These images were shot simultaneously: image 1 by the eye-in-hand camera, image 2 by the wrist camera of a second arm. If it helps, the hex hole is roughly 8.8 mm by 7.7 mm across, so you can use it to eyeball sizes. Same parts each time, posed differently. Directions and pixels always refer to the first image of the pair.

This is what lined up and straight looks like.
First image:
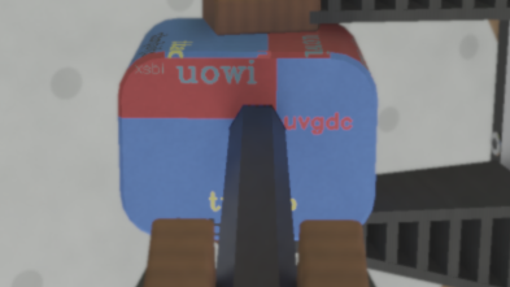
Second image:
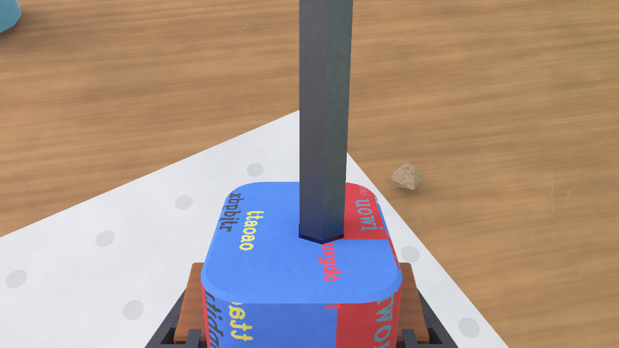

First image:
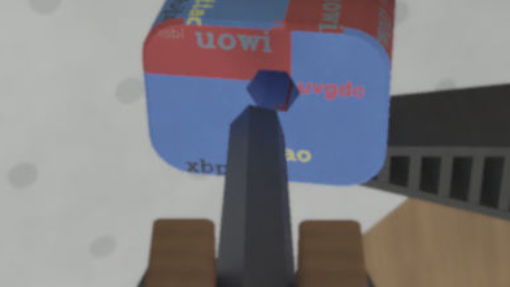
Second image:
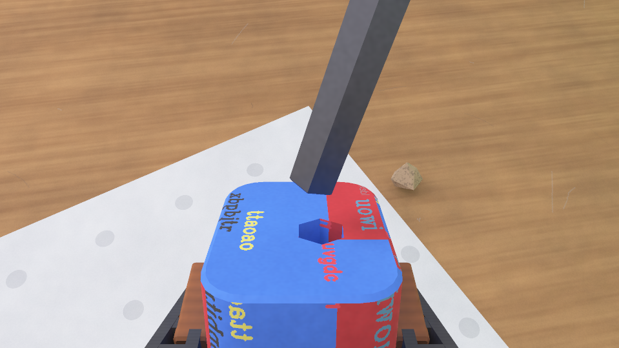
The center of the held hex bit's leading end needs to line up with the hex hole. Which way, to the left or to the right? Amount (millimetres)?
right, 0.8 mm

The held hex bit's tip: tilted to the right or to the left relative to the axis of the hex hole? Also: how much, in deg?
left, 4.8°

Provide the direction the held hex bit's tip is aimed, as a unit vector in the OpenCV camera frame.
[0.01, -0.22, 0.97]
